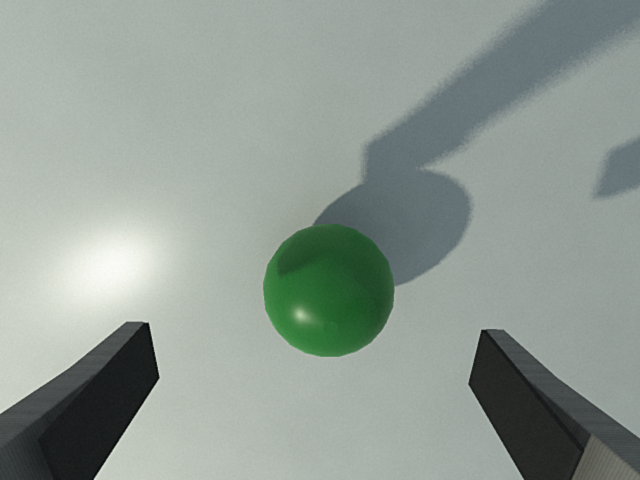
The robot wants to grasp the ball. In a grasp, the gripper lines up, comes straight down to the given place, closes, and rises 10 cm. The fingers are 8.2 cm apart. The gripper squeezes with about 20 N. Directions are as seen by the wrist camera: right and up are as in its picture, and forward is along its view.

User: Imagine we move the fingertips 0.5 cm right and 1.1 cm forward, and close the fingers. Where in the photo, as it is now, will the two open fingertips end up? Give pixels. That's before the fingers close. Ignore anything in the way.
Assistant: [193, 335] and [471, 341]

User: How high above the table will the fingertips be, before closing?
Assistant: 5.7 cm

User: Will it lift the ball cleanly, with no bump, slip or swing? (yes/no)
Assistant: no

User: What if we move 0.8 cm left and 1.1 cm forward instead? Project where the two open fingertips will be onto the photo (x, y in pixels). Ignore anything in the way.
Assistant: [146, 336] and [427, 342]

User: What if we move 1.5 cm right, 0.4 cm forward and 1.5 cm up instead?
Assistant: [218, 290] and [522, 296]
